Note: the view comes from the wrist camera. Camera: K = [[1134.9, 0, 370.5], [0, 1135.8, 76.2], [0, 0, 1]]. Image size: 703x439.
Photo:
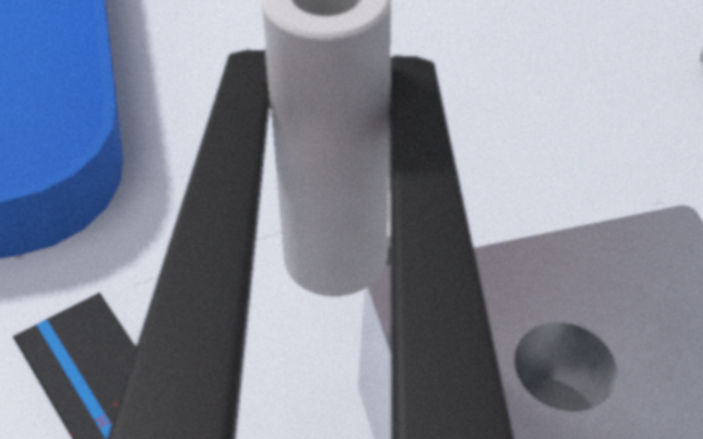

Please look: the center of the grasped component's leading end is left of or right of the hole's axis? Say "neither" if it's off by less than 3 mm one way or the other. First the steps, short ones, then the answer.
Bottom at (335, 253), hole at (565, 365)
Gap along the axis ≈ 19.4 mm
Pushed straight in, it lands at (332, 322)
Its miss has a component of 236.8 px left
Scale that way ≈ 5.79 px/mm
Offset = 236.8 / 5.79 = 40.9 mm
=> Left
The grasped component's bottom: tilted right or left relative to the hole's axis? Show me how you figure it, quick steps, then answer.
Bottom at (335, 253)
50 mm back along its center line: (327, 20)
If it were straight, that would be at (344, 21)
The difference has a component of 16.6 px left
At about 7.41 px/mm, that's 16.6 / 7.41 = 2.2 mm
Its tail end leans asin(2.2 / 50) = 3° that way, so its bottom points right
=> Right
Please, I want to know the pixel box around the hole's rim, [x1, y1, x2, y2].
[514, 322, 617, 411]
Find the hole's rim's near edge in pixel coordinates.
(562, 410)
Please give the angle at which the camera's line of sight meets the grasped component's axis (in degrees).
38 deg
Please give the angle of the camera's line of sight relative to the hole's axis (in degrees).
35 deg
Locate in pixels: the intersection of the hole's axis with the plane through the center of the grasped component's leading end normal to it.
(585, 298)
